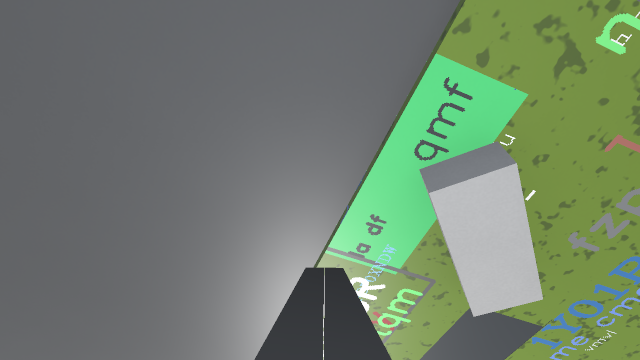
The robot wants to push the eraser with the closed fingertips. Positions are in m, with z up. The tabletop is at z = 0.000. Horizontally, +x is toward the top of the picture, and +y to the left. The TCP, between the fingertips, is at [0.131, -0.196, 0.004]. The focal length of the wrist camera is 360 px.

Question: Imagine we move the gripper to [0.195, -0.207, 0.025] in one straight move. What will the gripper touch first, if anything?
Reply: Nothing

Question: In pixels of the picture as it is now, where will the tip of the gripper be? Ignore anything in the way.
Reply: [391, 122]

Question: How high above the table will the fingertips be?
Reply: 0.025 m
